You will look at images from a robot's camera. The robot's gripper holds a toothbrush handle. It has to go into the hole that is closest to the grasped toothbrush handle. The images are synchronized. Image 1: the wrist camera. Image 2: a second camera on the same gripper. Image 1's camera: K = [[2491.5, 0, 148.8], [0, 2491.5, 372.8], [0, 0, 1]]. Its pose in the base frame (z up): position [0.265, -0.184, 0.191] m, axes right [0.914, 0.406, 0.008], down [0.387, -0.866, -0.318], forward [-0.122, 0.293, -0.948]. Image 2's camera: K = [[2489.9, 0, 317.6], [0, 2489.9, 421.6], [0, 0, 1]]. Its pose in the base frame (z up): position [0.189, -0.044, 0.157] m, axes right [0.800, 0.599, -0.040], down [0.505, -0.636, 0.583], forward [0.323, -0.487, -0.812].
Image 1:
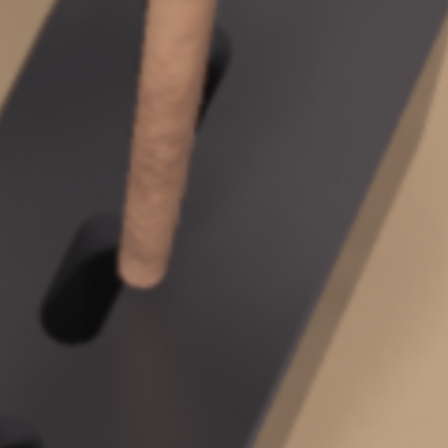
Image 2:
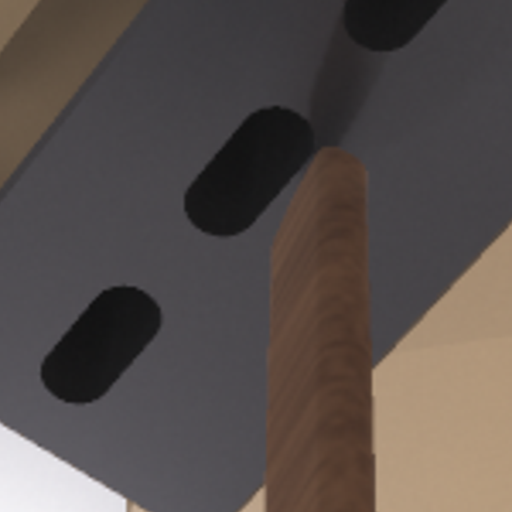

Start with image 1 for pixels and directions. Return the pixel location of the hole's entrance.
[89, 279]
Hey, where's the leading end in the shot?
[149, 244]
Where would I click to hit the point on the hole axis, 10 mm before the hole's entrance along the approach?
[87, 232]
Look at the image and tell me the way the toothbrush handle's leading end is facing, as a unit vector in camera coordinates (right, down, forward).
[-0.05, 0.31, 0.95]
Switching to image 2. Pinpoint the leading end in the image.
[318, 181]
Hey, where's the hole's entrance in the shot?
[248, 172]
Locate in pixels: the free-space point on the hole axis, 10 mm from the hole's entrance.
[239, 247]
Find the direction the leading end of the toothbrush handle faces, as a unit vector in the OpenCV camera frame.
[0.00, -0.60, 0.80]
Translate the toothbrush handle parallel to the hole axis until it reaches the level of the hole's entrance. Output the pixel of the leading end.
[319, 163]
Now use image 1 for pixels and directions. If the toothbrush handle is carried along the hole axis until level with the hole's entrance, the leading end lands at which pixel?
[148, 256]
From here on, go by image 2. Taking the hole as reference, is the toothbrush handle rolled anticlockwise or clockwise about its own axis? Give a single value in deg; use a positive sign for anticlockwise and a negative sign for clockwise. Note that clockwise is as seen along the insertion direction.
11.3
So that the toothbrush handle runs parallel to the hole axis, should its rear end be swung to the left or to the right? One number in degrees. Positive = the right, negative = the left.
-2.4
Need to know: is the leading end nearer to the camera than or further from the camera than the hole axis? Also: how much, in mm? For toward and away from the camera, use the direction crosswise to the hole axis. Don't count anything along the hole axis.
Nearer, 1.3 mm
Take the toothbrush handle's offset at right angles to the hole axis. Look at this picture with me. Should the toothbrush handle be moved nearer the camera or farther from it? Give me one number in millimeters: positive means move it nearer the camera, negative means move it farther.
-1.3 mm
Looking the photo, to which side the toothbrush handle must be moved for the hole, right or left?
Left
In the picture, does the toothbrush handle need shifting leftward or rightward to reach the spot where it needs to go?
It needs shifting leftward.
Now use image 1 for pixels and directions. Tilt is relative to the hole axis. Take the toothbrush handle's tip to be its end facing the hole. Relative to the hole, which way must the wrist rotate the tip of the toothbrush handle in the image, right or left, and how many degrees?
Right, 2.5 degrees
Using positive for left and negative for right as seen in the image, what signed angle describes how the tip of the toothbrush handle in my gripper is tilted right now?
2.5°
